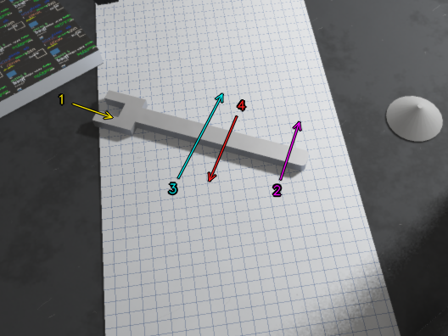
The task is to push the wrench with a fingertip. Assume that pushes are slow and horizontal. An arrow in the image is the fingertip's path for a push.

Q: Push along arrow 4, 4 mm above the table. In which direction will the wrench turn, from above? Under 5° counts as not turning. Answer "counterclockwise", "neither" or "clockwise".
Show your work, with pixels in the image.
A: The push goes from (236, 116) to (209, 180).
In the image, it goes mostly down.
The center of mass is at (192, 131).
The push's line passes right of the center of mass.
Pushing down, right of the center of mass, turns it clockwise.
Answer: clockwise
